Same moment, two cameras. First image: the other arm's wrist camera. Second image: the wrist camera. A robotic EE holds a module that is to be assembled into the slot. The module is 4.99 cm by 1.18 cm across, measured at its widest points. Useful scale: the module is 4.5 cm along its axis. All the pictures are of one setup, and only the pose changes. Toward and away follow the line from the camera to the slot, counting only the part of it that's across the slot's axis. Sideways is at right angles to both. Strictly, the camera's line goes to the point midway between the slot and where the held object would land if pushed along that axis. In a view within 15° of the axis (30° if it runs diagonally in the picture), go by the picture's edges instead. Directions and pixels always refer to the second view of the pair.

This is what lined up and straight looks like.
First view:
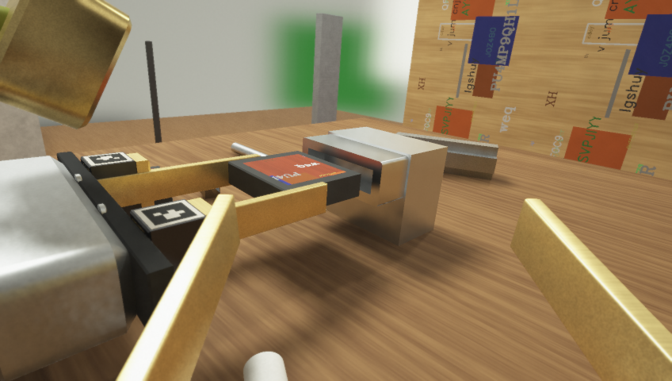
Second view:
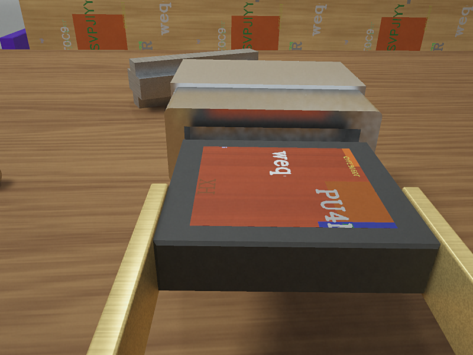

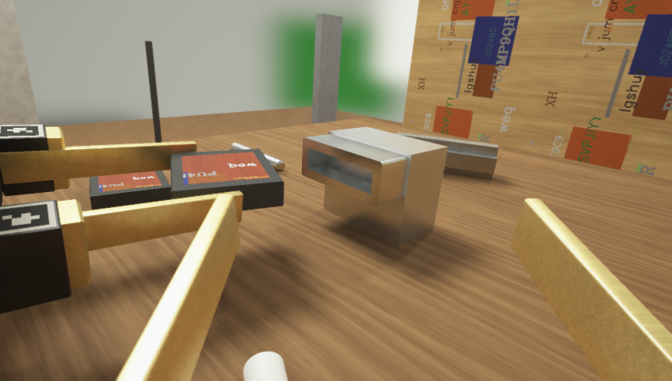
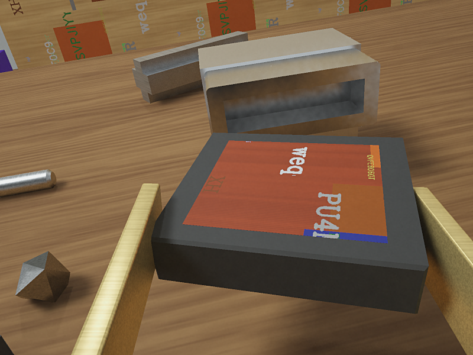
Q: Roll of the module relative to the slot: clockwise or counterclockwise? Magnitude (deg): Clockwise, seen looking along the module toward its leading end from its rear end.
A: Clockwise, 2°
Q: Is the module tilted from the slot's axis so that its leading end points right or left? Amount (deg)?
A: Right, 19°

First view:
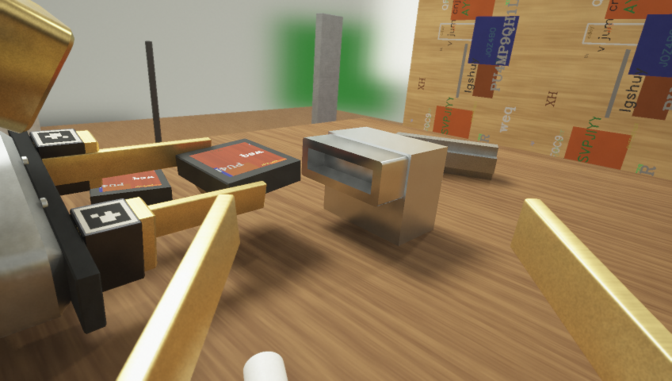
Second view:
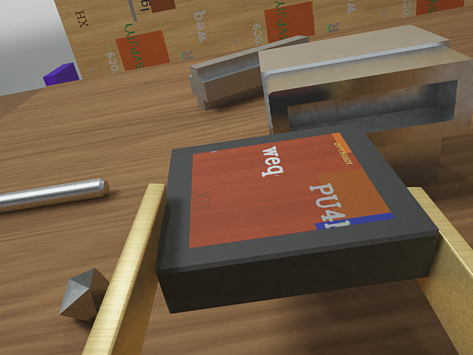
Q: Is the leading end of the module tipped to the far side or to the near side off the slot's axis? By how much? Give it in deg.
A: Near side, 6°
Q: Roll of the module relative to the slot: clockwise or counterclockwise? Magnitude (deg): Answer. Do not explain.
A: Clockwise, 2°
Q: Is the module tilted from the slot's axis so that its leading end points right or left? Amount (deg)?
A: Left, 3°

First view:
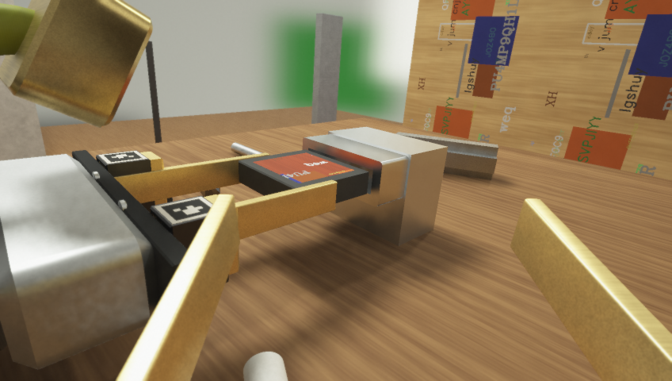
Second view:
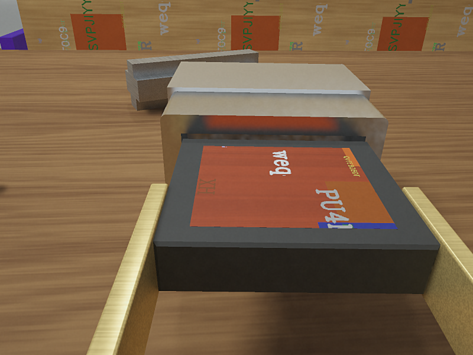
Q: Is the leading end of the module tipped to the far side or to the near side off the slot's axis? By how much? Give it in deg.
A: 0°
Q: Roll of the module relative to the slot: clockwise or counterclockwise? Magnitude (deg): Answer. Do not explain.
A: 0°
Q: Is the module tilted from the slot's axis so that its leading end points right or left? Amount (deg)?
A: 0°
